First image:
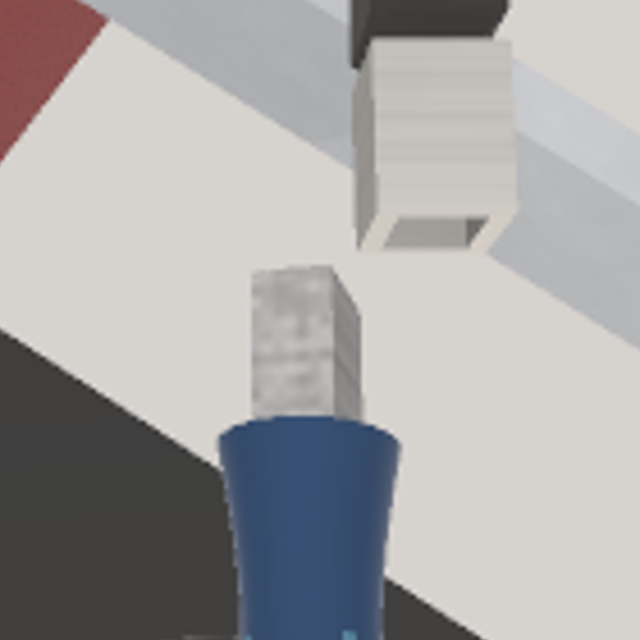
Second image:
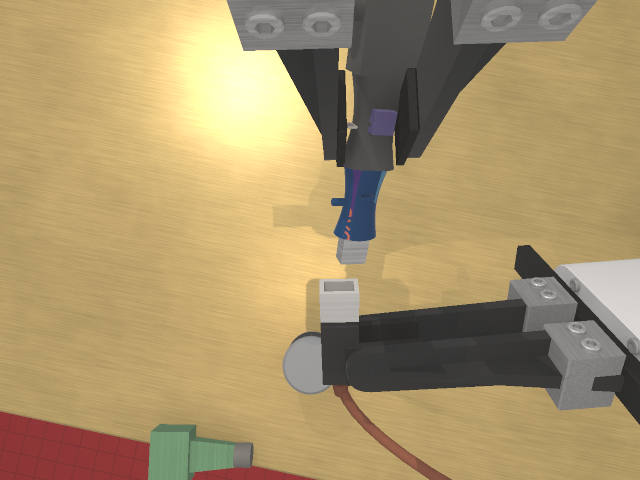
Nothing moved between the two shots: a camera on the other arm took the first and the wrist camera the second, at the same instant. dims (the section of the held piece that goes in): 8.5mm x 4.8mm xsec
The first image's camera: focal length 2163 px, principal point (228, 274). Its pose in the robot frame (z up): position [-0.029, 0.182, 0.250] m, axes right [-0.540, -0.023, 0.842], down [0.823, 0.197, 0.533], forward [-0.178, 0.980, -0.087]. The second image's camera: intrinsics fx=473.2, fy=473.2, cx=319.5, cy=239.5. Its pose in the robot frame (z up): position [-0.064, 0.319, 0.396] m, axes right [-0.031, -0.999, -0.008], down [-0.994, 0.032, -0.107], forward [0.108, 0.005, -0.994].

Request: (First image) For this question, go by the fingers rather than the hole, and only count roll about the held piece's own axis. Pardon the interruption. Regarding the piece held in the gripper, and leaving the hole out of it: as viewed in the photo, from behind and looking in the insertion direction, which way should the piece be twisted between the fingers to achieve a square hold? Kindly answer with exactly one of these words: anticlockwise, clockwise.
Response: clockwise
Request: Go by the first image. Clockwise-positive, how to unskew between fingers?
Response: +17°
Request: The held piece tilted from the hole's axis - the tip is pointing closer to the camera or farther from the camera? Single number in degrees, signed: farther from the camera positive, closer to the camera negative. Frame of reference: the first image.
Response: 9
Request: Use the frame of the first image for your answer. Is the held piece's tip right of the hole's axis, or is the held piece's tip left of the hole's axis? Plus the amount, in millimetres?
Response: 7.9 mm left
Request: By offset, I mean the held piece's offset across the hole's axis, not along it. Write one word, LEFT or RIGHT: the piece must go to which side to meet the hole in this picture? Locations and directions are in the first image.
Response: RIGHT
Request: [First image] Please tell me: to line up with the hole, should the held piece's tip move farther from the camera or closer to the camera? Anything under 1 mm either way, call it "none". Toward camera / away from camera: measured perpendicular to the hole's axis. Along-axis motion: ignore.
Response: Farther
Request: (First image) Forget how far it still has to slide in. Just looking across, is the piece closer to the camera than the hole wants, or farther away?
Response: closer
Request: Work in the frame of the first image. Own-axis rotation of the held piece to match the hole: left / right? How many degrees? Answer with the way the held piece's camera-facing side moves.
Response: 17° right
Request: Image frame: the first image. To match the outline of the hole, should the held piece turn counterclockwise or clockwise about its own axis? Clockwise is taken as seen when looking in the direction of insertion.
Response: Clockwise
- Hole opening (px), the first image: (433, 233)
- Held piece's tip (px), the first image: (307, 290)
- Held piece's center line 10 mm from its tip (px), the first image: (309, 451)
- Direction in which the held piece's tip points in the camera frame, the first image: [0.00, -0.94, 0.34]
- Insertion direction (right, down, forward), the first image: [-0.02, -0.98, 0.20]
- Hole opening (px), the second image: (339, 286)
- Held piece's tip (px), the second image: (350, 260)
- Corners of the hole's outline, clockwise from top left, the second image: (324, 281), (353, 281), (354, 290), (324, 291)
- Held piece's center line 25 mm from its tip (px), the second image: (362, 188)
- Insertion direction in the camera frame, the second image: [0.03, 0.89, 0.46]
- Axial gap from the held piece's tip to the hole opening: 4.3 mm
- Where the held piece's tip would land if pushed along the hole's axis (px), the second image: (350, 271)
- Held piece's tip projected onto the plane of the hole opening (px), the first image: (305, 220)
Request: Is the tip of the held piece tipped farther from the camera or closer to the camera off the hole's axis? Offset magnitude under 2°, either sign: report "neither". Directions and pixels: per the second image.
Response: neither
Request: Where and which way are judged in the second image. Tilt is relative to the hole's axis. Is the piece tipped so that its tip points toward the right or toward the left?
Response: Its tip points toward the left.
